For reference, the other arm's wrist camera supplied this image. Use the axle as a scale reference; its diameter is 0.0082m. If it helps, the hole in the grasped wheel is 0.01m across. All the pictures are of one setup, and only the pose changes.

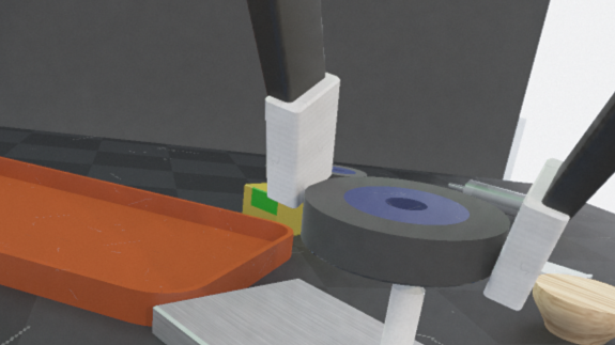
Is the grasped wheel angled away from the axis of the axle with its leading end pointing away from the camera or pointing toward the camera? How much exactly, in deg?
away, 4°

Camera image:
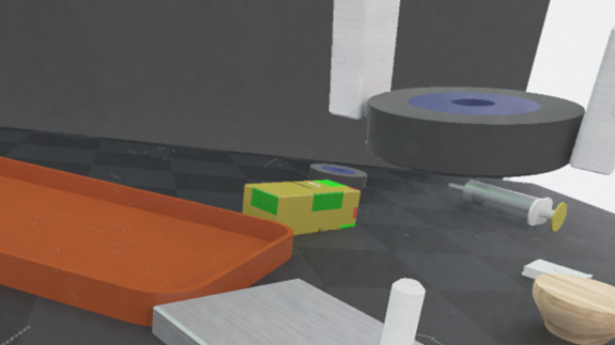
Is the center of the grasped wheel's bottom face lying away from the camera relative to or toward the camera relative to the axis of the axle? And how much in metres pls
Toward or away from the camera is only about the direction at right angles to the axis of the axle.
away, 0.0078 m
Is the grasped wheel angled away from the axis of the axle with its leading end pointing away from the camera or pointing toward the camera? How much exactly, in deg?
away, 8°

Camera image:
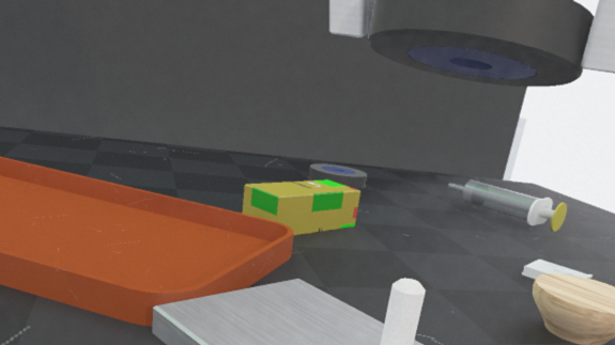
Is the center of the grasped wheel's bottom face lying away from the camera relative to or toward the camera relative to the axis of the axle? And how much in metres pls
away, 0.0090 m
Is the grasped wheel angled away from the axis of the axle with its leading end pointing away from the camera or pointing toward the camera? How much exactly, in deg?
toward, 8°

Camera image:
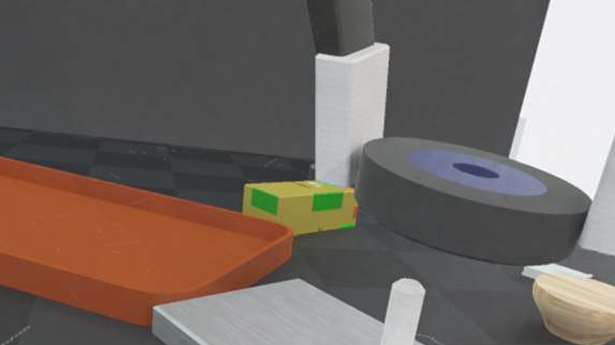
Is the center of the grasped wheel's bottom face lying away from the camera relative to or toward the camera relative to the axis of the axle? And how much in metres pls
toward, 0.0092 m
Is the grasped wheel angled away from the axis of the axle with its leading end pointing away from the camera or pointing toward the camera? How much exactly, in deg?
away, 5°
